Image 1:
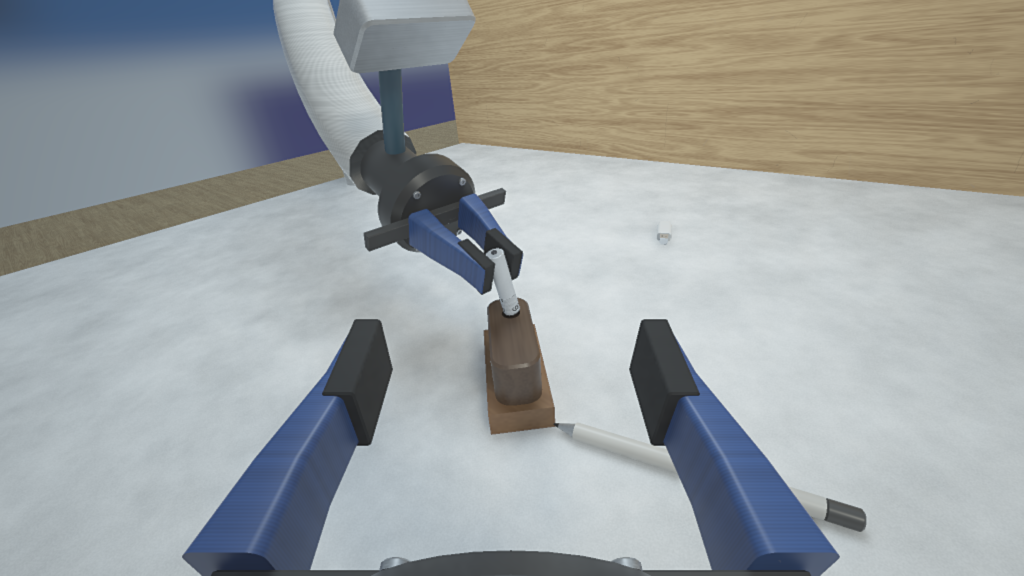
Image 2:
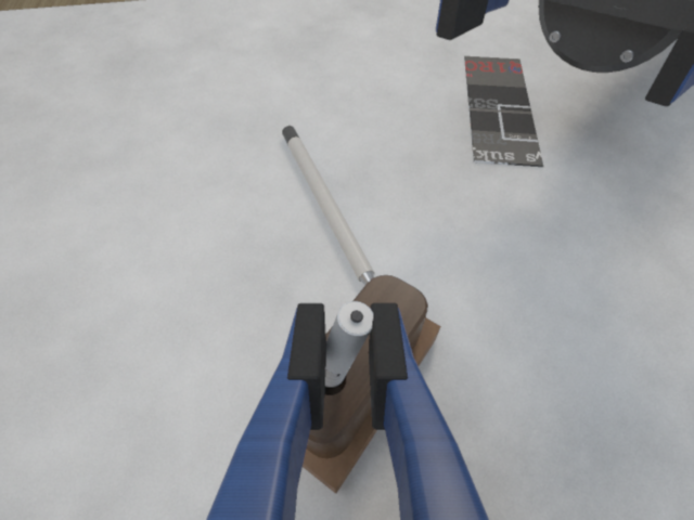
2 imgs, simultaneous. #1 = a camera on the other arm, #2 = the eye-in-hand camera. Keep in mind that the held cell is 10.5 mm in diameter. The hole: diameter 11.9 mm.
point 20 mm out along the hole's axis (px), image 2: (328, 357)
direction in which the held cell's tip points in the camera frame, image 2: [-0.20, 0.54, 0.82]
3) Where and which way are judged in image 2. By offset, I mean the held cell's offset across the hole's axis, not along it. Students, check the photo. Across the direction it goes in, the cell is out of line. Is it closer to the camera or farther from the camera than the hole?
Farther
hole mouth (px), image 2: (330, 379)
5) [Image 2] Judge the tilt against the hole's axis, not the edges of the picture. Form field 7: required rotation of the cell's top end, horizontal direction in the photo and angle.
Left, 11°
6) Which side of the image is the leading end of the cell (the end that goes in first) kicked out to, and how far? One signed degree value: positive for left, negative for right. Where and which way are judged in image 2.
11°
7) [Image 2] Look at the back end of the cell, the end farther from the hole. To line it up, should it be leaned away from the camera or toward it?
Away
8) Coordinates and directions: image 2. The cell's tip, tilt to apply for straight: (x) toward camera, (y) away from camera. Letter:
x
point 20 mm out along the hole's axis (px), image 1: (508, 286)
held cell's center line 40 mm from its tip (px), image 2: (353, 323)
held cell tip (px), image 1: (511, 310)
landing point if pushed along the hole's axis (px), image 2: (330, 375)
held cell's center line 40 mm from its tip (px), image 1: (496, 258)
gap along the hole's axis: 3.0 mm
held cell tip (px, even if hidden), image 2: (330, 372)
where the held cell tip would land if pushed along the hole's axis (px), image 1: (512, 314)
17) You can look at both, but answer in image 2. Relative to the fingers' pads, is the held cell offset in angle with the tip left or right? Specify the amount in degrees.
left, 11°
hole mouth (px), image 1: (510, 313)
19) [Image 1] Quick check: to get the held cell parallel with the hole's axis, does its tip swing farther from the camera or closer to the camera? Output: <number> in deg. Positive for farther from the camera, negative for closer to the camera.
-7
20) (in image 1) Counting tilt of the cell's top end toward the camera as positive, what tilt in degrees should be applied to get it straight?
-7°
